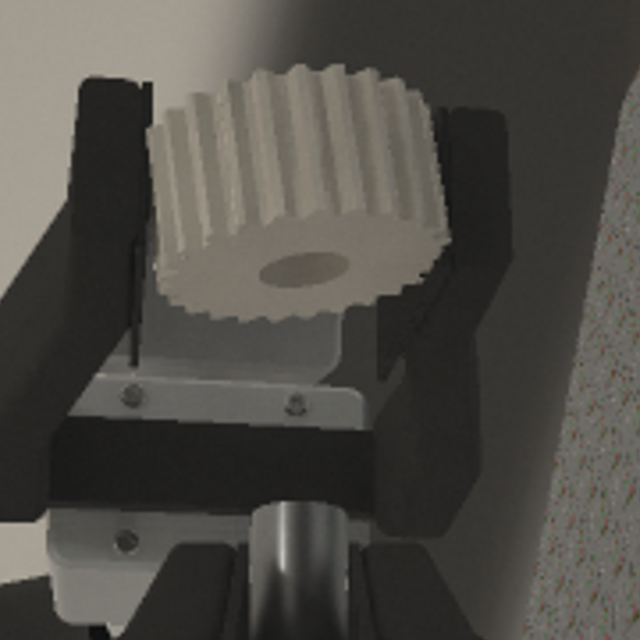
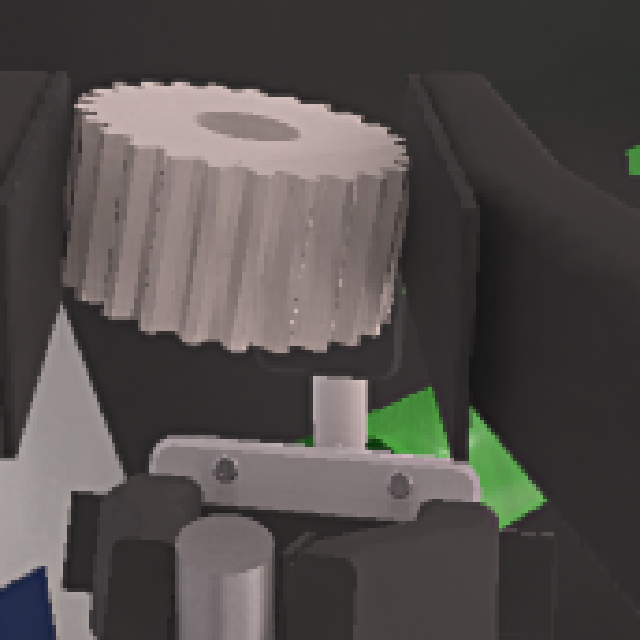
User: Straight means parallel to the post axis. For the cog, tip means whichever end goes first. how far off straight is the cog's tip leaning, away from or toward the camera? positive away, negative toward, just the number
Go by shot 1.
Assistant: +6°
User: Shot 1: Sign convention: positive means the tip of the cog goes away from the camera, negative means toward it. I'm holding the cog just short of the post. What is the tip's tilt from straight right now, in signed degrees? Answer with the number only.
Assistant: 6
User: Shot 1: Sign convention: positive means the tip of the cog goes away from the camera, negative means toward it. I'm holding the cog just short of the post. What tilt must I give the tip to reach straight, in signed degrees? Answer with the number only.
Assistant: -6
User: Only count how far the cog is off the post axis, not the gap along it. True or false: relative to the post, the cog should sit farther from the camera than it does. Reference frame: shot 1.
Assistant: True
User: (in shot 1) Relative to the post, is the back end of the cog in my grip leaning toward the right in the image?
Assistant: No
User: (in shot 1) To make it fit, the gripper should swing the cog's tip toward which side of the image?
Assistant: Left
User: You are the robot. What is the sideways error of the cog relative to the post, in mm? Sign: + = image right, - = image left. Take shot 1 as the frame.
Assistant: +0.7 mm
